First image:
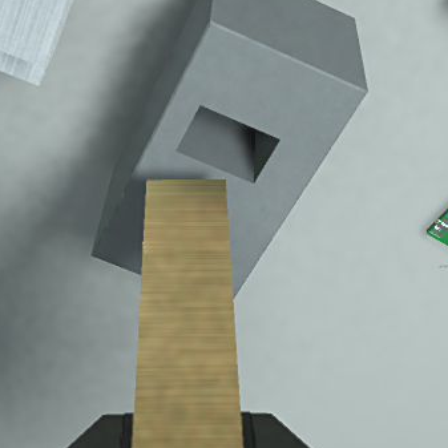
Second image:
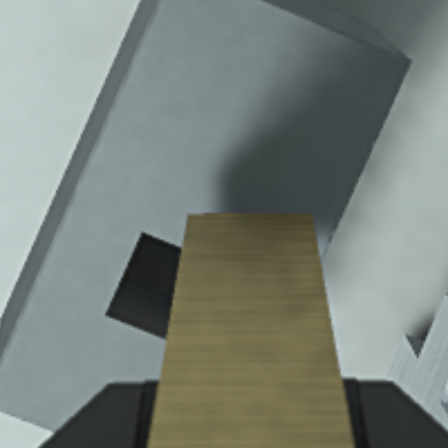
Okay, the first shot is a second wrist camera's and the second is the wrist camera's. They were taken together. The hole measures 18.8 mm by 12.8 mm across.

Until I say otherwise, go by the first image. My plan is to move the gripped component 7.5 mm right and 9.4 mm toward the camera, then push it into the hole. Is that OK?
No. Tilt the gripped component's rear end 5° left, pivoting on its leading end. Roll it 24° clockwise, as seen from its rear end. Then make that move, and slide it straight in.

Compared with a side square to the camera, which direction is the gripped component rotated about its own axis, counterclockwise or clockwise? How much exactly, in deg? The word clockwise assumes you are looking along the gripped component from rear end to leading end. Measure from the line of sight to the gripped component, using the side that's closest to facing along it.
0°

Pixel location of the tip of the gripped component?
(186, 199)

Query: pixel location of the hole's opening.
(227, 145)

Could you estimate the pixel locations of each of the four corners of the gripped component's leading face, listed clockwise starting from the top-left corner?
(146, 179), (225, 179), (224, 218), (148, 219)

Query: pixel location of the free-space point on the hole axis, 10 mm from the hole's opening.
(225, 171)

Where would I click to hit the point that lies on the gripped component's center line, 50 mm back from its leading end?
(187, 382)

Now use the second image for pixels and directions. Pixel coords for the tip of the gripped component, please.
(250, 252)

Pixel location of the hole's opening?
(185, 298)

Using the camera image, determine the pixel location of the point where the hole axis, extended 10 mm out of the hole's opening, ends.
(189, 323)

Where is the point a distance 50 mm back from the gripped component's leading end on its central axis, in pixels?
(250, 379)

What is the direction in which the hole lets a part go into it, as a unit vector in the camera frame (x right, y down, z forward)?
[-0.09, -0.09, 0.99]

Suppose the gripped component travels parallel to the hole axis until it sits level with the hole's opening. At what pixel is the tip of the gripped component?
(245, 234)

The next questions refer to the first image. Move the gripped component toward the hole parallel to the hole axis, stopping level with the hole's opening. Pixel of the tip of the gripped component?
(189, 177)
